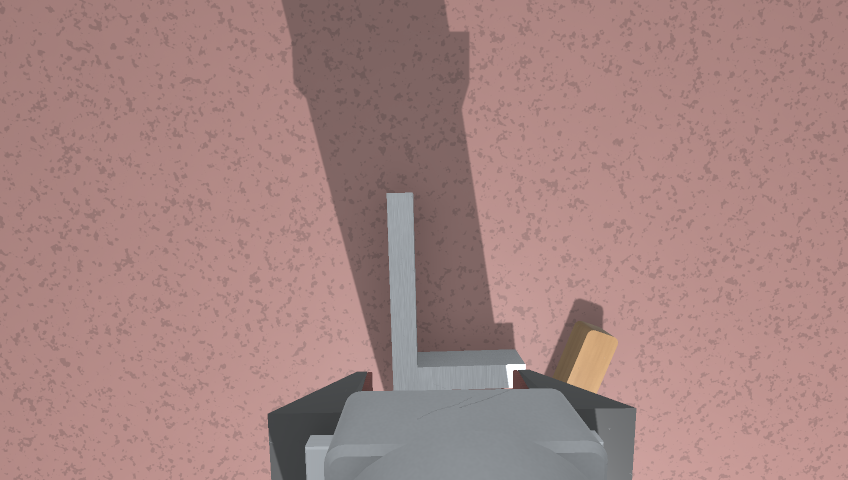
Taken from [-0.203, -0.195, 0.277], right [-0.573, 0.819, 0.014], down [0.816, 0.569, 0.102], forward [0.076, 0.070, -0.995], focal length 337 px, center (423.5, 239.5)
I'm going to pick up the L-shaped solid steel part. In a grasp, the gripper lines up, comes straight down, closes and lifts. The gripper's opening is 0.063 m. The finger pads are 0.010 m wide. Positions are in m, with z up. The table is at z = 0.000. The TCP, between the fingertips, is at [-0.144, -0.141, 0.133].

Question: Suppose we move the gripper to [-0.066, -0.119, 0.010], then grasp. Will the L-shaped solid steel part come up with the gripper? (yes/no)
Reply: no

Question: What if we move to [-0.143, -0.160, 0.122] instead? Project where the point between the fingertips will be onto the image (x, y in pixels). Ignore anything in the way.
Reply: [406, 350]

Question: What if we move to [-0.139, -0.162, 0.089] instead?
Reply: [401, 329]

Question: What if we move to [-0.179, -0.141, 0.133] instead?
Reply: [487, 319]

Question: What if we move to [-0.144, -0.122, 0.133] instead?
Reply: [477, 404]

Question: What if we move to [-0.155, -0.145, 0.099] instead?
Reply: [443, 330]

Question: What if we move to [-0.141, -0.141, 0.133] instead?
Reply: [437, 387]

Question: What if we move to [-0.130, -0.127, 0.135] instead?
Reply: [450, 426]
